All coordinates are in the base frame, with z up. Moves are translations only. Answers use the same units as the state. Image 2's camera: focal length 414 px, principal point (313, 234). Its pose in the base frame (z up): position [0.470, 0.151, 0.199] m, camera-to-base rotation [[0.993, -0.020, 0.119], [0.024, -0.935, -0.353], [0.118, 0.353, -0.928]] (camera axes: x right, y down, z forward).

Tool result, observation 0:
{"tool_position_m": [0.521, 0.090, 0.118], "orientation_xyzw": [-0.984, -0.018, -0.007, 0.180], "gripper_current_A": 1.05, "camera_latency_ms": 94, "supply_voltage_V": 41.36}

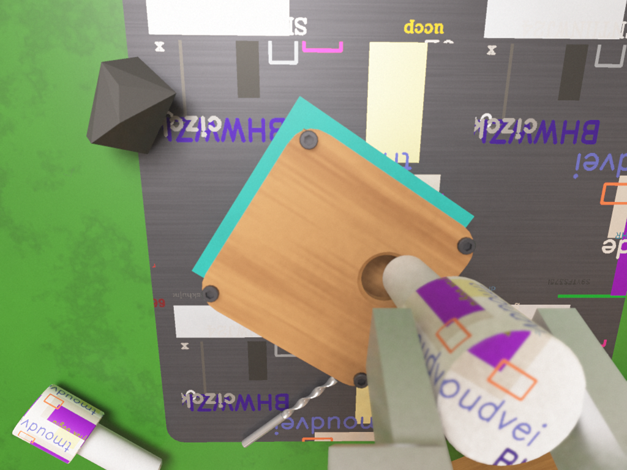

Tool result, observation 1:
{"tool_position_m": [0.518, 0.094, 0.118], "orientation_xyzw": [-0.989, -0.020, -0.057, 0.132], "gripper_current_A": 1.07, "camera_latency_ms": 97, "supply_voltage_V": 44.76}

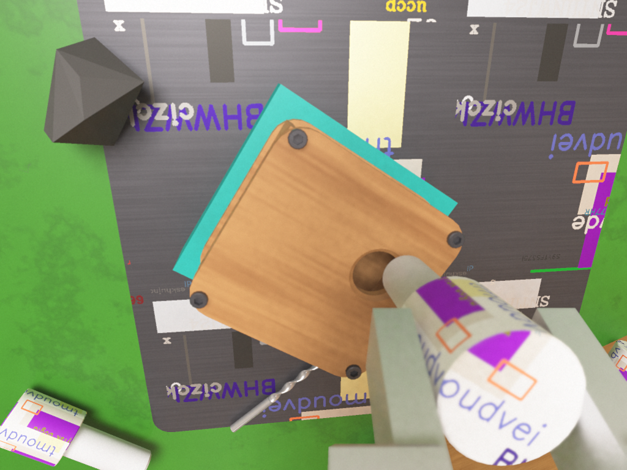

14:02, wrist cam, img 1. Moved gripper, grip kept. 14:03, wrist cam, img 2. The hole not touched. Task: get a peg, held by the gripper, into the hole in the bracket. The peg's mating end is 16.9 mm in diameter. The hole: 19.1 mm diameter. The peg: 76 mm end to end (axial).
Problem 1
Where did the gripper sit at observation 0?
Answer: [0.521, 0.090, 0.118]

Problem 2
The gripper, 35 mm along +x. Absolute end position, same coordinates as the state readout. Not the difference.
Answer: [0.553, 0.094, 0.118]
